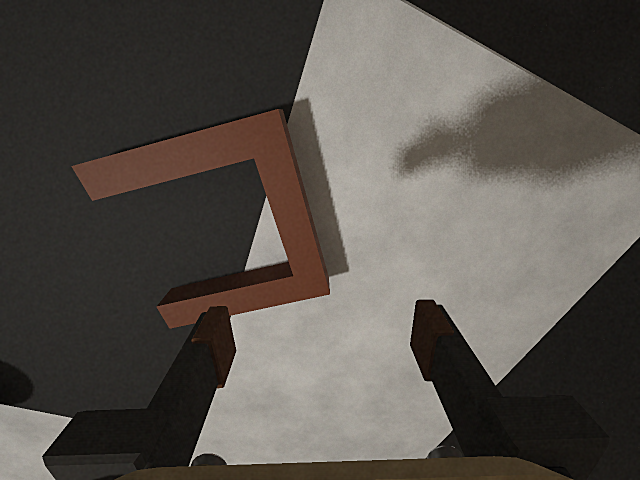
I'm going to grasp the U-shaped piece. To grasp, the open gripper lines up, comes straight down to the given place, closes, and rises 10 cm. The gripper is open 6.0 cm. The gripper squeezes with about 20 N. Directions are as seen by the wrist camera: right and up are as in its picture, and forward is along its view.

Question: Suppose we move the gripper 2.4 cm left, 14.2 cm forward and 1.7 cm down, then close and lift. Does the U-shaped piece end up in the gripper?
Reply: No.
